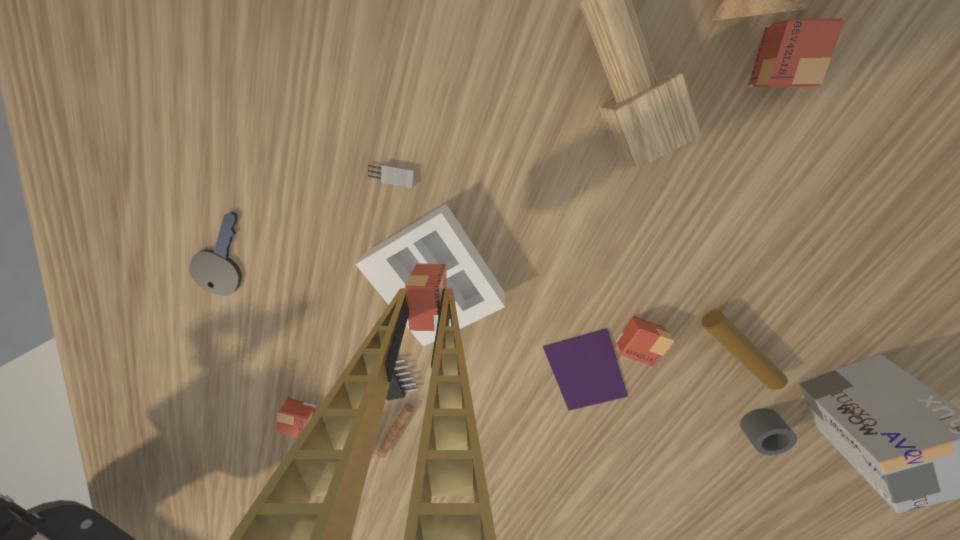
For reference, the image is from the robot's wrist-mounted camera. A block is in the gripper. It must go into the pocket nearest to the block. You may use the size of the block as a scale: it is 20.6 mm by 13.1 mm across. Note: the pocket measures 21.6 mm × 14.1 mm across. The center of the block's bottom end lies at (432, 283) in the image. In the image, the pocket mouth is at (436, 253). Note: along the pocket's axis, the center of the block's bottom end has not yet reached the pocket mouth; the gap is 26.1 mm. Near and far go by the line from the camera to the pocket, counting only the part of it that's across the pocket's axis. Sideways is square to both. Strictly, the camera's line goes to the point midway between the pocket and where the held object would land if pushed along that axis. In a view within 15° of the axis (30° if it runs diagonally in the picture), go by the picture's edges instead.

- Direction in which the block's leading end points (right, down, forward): [0.04, -0.42, 0.91]
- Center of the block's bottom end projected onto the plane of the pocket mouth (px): (441, 259)
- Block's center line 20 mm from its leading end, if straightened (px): (424, 307)
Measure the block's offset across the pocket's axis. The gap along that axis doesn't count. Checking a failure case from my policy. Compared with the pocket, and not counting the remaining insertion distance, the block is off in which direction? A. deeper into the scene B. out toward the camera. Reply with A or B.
A
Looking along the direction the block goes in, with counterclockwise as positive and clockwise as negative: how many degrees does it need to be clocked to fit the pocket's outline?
32°
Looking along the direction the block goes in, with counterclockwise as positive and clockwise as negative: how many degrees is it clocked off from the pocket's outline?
-32°
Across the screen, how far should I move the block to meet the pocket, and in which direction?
3.5 mm to the left
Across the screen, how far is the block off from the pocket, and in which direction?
3.5 mm to the right
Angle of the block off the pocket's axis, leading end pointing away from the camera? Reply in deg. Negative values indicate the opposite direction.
2
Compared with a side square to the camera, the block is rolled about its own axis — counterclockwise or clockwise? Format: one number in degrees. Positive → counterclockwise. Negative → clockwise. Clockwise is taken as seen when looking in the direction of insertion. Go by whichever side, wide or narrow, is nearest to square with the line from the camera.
20
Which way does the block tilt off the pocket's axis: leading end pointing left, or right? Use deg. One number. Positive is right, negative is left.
0
